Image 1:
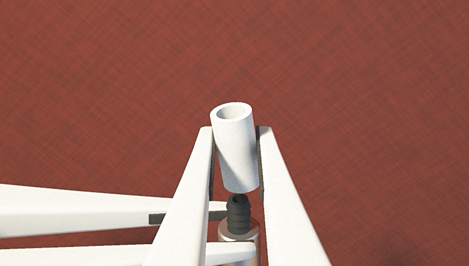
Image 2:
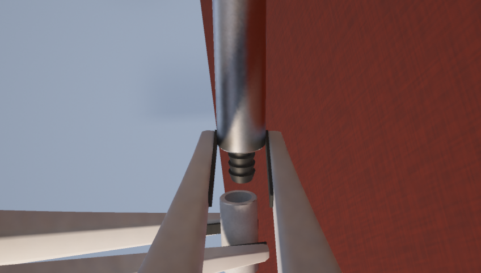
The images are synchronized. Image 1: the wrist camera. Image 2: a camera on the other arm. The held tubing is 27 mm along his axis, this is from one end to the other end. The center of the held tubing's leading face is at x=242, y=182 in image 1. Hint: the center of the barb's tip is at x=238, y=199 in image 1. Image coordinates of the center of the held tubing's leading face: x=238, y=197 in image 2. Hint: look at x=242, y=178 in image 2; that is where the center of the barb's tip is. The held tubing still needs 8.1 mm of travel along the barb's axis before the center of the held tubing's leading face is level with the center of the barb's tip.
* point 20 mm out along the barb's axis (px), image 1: x=236, y=151
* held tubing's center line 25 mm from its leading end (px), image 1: x=231, y=118
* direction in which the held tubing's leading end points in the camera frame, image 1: [0.15, 0.86, 0.49]
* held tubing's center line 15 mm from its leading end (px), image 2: x=239, y=236
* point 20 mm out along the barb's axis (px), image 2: x=242, y=228
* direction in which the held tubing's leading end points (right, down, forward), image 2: [-0.03, -0.96, -0.28]
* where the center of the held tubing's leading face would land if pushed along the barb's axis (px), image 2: x=237, y=176
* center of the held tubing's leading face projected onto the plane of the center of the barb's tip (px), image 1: x=243, y=200
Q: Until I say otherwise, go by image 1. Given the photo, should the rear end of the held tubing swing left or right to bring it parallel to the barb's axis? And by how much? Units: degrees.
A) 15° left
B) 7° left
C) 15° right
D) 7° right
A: D
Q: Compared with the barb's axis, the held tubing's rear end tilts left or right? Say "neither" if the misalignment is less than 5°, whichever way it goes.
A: left
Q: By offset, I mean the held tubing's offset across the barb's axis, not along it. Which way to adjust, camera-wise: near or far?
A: Far.
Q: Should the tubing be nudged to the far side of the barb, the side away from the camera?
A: Yes
